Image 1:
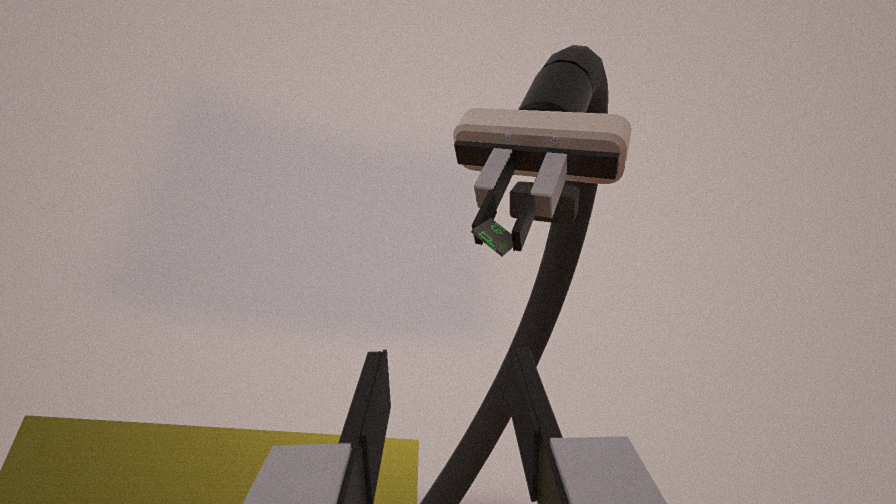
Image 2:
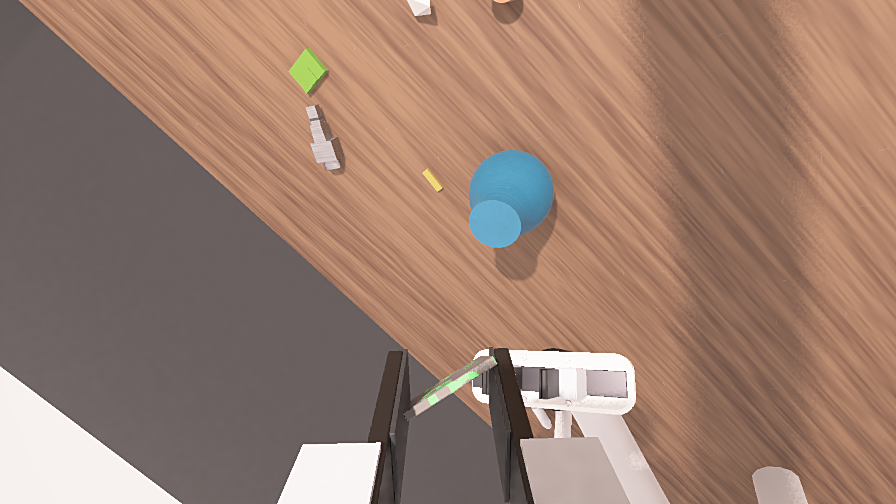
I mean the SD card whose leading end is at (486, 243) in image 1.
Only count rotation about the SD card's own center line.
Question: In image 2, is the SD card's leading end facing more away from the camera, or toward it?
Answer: Away
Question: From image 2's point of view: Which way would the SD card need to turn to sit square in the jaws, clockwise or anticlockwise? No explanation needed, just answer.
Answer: Clockwise
